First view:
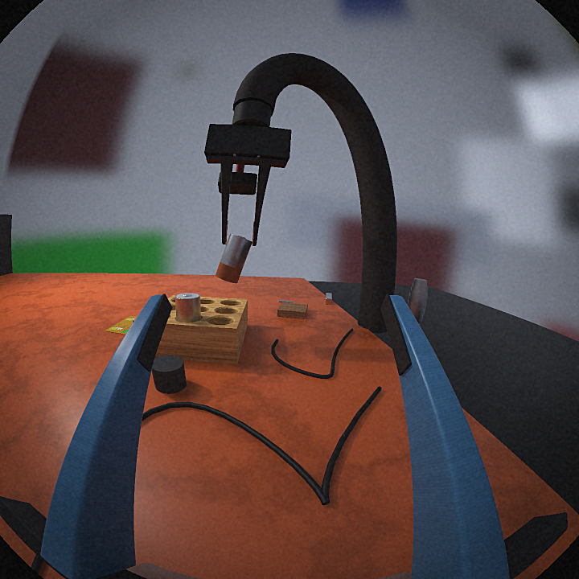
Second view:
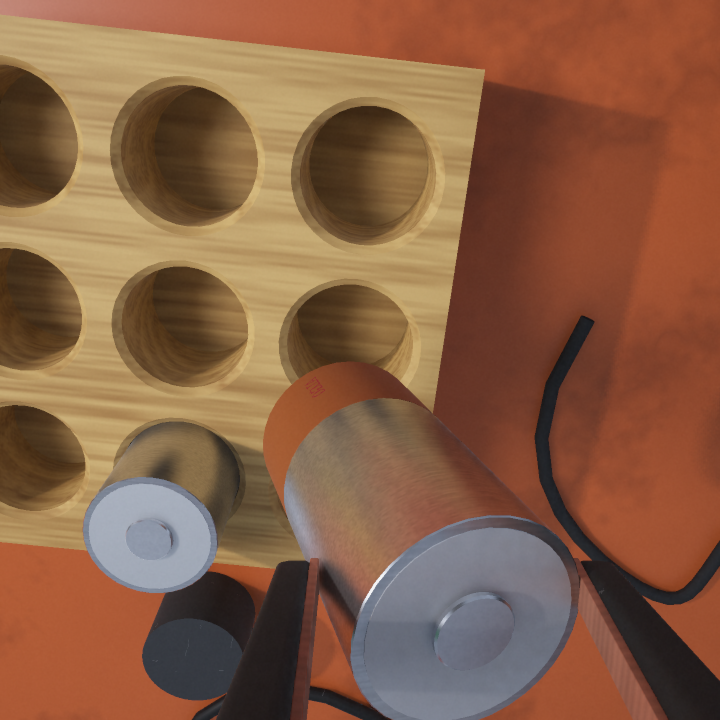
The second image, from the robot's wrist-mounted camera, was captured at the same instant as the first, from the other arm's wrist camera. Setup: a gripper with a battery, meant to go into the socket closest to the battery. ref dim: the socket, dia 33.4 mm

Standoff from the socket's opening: 46.0 mm
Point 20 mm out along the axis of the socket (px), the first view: (226, 296)
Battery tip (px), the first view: (226, 279)
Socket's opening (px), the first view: (226, 310)
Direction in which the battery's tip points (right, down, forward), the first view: [-0.36, 0.92, 0.12]
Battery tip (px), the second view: (342, 436)
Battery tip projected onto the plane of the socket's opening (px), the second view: (348, 360)
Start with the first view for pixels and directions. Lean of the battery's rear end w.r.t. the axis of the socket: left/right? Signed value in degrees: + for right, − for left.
18
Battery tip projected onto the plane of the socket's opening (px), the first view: (226, 310)
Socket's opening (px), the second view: (349, 348)
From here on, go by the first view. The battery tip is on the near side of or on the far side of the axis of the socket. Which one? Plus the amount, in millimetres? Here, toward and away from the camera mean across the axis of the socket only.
3.5 mm to the near side
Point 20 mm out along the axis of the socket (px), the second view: (347, 375)
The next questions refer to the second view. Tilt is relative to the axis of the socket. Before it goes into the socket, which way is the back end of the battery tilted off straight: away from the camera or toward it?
The back end is tilted 2° toward the camera.
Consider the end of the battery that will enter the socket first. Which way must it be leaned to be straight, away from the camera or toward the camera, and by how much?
Toward the camera, 2°
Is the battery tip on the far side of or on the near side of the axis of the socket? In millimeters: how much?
3.5 mm to the far side
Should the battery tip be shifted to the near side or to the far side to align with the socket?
Near side
